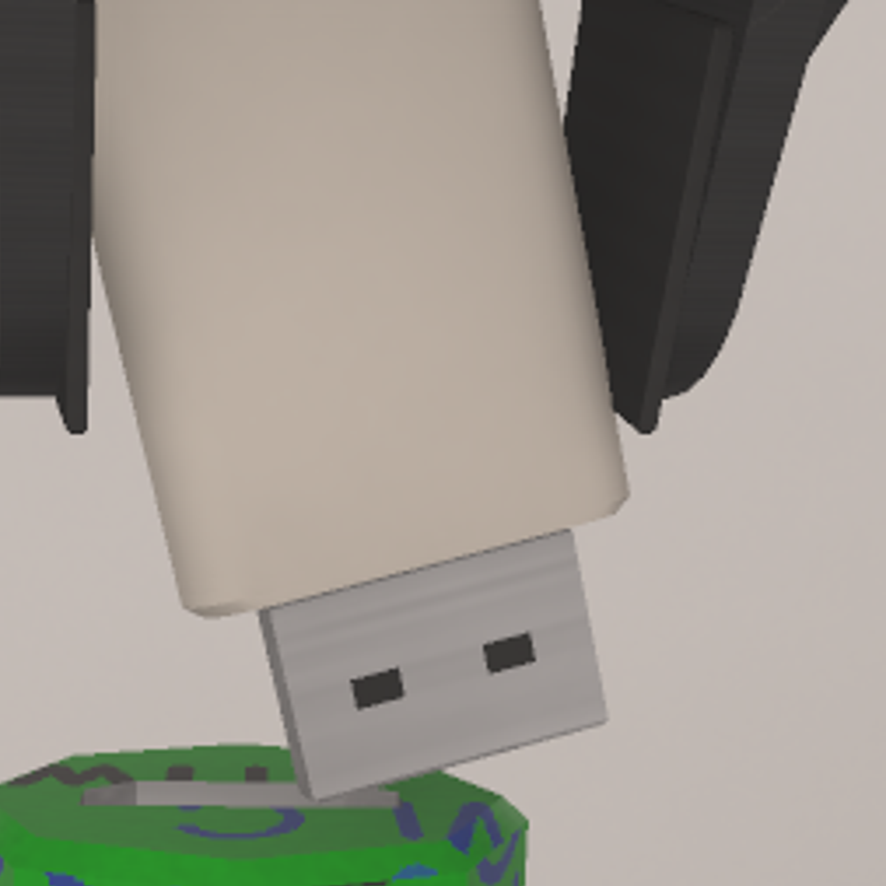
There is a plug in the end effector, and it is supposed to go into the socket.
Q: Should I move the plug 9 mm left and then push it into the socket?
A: Not yet. Swing the plug's back end 14.3° right and 2.1° towards the camera, pivoting on its leading end. Roll it 12.2° clockwise, as seen from its back end. Then make that move, and push it straight in.
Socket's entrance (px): (240, 793)
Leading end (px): (448, 759)
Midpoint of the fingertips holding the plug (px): (329, 383)
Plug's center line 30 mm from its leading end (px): (300, 67)
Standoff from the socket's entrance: 2 mm
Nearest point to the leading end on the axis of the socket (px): (241, 757)
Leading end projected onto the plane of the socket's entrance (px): (446, 796)
